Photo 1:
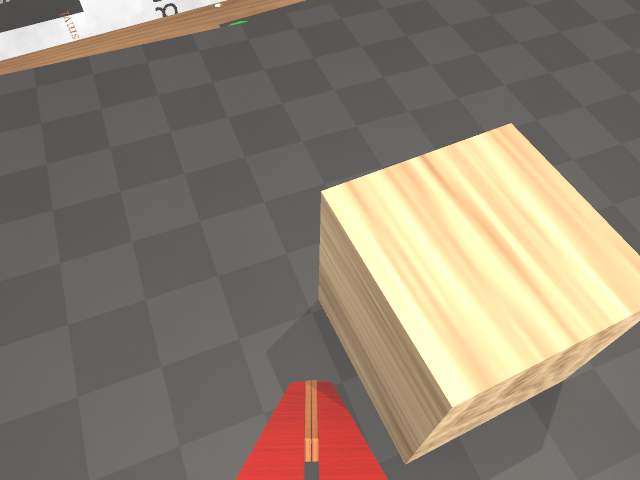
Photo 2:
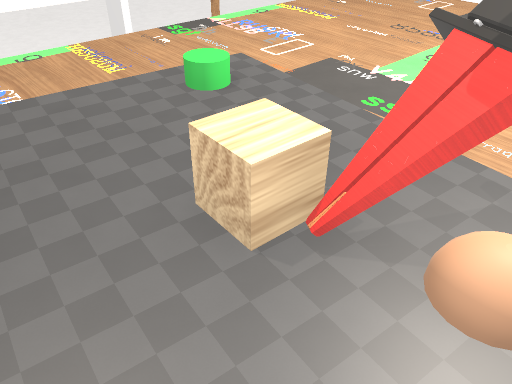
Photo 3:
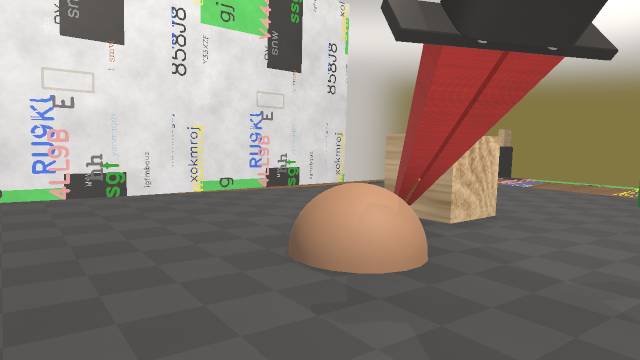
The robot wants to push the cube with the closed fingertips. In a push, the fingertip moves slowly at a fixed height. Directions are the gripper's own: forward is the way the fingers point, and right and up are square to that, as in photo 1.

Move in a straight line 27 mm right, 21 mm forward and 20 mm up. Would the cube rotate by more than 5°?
Yes

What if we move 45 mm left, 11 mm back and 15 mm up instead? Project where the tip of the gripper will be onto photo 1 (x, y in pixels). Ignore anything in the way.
(129, 357)

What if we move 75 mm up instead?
(310, 109)
